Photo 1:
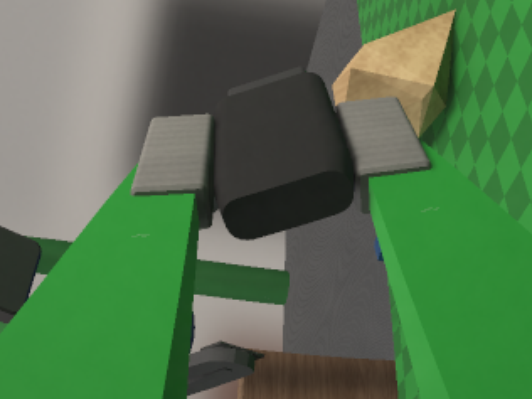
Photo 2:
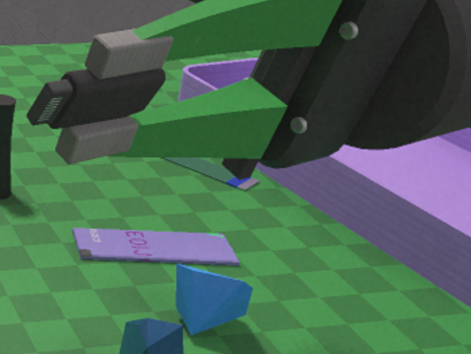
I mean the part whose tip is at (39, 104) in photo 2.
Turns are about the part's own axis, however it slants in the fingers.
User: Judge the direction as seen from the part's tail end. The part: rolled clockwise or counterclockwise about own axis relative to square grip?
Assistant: Counterclockwise
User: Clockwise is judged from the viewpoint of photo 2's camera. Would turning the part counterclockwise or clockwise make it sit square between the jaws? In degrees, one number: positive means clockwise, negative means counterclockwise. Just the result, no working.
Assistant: -13
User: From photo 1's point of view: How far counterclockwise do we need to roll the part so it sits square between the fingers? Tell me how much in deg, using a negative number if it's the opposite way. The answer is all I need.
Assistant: -13
